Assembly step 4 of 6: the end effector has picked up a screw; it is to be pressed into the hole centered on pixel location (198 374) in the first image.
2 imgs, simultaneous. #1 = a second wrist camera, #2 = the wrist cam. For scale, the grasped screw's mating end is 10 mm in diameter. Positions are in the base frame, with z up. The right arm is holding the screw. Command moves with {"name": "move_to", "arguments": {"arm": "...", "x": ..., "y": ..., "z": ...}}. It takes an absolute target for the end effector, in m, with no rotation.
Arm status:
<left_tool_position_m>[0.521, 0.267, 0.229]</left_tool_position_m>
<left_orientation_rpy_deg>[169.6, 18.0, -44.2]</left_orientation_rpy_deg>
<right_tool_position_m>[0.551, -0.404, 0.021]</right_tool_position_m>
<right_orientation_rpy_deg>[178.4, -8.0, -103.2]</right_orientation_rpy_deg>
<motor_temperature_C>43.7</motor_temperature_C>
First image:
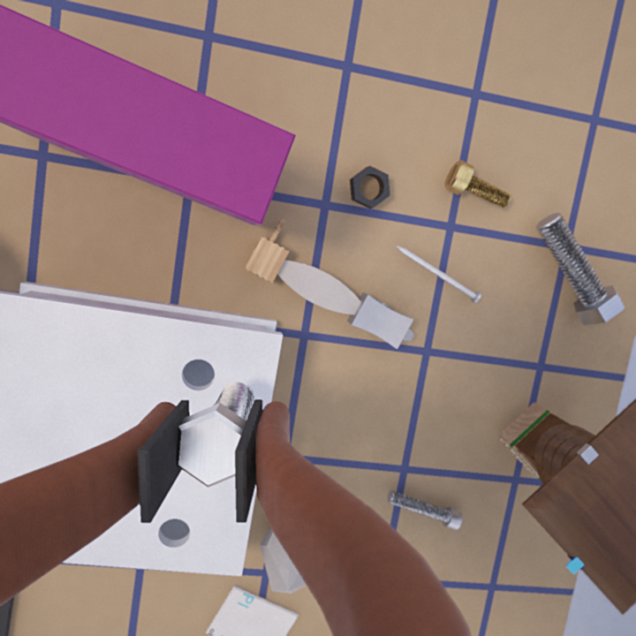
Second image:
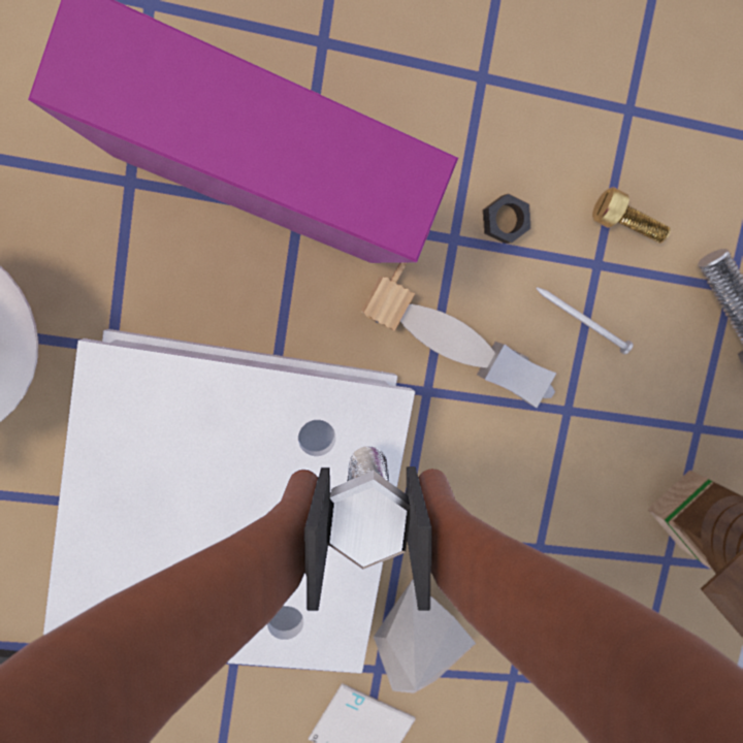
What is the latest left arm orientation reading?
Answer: [169.6, 18.0, -44.2]

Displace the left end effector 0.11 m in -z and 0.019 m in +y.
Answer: {"name": "move_to", "arguments": {"arm": "left", "x": 0.521, "y": 0.286, "z": 0.119}}
